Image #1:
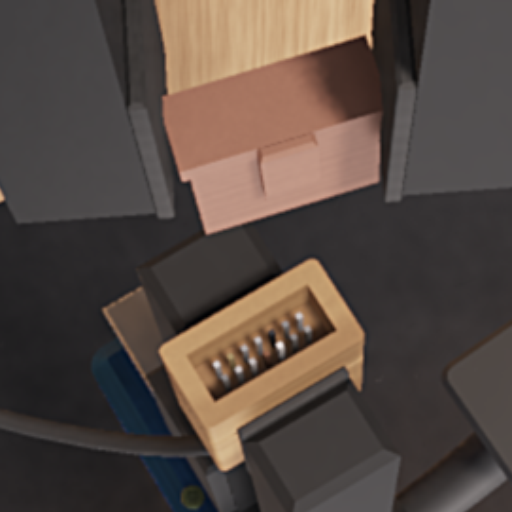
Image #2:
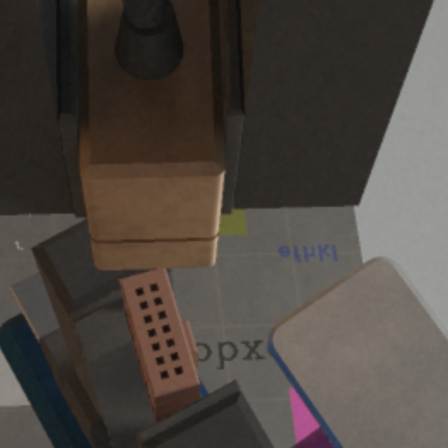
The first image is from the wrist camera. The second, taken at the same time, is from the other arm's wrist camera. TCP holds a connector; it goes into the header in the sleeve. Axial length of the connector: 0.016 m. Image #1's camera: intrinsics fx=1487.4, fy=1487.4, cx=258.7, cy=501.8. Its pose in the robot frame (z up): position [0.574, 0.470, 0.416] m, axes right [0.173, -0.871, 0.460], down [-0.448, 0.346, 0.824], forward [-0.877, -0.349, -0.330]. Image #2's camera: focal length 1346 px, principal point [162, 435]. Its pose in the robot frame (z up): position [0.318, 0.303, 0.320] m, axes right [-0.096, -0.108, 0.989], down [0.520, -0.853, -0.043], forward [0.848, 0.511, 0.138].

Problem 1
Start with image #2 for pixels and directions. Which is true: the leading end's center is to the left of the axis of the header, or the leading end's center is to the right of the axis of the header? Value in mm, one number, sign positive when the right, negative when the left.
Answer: +0.3
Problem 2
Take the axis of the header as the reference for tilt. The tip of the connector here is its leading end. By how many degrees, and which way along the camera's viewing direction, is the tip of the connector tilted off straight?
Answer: 2° toward the camera
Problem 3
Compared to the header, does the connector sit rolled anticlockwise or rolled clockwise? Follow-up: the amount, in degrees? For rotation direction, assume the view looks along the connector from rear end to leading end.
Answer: Clockwise, 14°
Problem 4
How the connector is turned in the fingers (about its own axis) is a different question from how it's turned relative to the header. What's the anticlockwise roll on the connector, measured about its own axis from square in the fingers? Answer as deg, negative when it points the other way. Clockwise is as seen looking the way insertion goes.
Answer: +13
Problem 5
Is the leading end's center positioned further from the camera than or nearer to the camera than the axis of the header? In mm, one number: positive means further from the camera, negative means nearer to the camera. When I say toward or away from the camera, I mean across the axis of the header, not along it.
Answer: -4.8
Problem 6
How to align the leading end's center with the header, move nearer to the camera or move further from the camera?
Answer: Further
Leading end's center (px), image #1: [282, 178]
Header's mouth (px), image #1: [261, 342]
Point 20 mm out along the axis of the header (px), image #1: [252, 286]
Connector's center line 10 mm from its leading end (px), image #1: [277, 134]
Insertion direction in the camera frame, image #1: [0.05, 0.20, 0.98]
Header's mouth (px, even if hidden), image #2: [152, 163]
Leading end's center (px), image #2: [159, 330]
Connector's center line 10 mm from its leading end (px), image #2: [161, 349]
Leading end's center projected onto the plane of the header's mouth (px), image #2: [156, 207]
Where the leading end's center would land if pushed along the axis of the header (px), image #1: [296, 325]
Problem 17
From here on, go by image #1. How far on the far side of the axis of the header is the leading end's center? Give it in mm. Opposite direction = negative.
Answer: +1.7
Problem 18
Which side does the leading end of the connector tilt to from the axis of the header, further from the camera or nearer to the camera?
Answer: Further
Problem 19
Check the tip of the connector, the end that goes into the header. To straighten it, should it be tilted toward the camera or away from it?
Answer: Toward the camera
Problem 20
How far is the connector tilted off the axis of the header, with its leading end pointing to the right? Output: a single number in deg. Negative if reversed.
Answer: +1
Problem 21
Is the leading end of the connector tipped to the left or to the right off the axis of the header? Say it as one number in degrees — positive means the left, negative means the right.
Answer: -1
